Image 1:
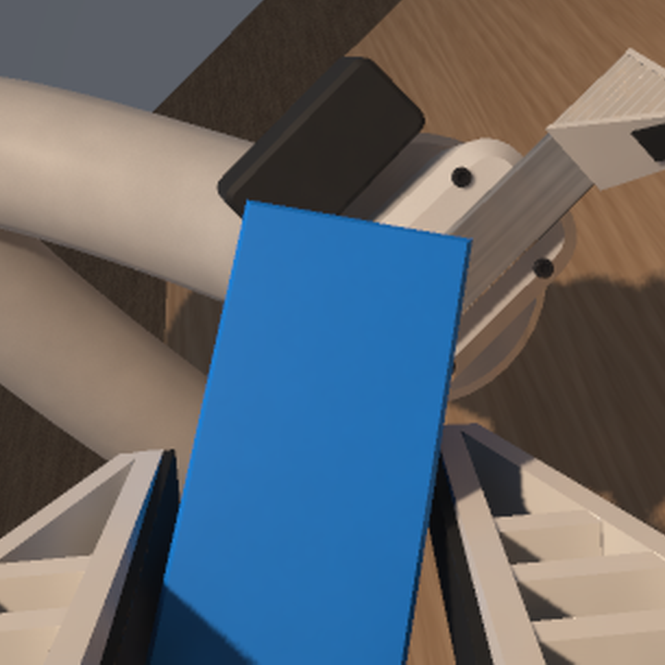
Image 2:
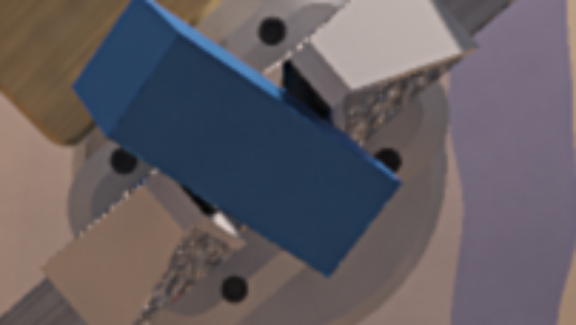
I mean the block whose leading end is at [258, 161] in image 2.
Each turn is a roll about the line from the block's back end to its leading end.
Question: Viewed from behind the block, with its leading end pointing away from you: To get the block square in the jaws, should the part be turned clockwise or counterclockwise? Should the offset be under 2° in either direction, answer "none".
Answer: Counterclockwise
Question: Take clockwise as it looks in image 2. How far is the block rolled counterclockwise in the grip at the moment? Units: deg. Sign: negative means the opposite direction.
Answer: 15
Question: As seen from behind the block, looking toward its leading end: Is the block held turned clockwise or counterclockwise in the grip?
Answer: Clockwise
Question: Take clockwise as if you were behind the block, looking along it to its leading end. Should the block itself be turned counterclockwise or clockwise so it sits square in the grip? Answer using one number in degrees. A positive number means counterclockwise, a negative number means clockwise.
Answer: 15
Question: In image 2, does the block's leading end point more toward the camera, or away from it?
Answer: Toward
